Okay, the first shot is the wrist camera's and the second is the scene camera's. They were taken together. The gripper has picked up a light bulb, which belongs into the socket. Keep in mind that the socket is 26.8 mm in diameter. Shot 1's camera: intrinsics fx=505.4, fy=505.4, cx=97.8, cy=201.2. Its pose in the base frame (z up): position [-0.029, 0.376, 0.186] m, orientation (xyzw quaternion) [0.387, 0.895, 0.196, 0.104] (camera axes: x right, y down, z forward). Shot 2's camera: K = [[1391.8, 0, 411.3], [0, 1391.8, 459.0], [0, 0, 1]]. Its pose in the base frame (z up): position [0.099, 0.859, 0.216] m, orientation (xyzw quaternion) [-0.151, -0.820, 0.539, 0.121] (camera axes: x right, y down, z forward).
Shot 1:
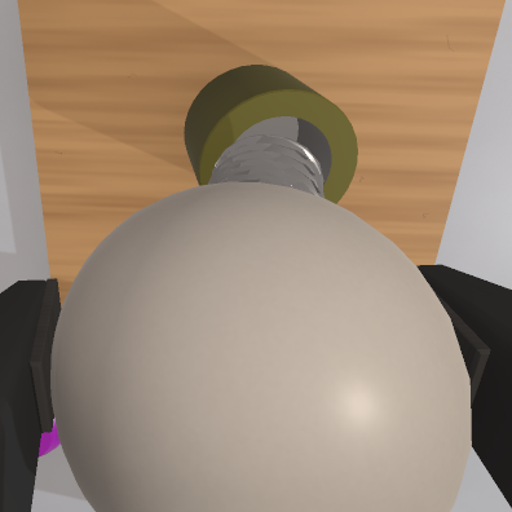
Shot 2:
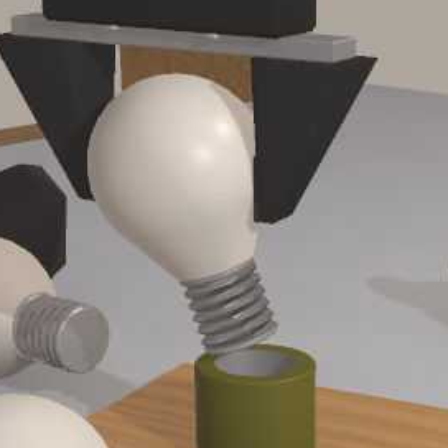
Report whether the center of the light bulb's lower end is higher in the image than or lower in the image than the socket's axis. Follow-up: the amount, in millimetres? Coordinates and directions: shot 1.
Lower, 1 mm

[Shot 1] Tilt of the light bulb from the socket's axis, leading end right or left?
Right

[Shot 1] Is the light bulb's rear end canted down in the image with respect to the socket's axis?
Yes
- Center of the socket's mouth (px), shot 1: (277, 167)
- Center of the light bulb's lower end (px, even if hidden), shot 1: (265, 180)
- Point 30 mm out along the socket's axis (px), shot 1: (319, 223)
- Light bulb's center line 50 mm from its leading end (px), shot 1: (244, 326)
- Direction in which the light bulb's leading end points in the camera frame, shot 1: [0.33, -0.52, 0.79]
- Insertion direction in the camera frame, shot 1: [0.03, -0.43, 0.90]
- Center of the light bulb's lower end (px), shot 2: (241, 340)
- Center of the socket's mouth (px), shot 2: (255, 362)
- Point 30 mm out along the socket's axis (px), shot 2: (254, 274)
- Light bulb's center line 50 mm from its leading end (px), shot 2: (189, 194)
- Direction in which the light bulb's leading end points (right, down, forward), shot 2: [0.29, 0.89, 0.36]
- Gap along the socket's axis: 7 mm
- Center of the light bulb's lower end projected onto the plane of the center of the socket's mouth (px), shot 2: (242, 360)
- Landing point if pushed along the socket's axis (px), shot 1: (258, 169)
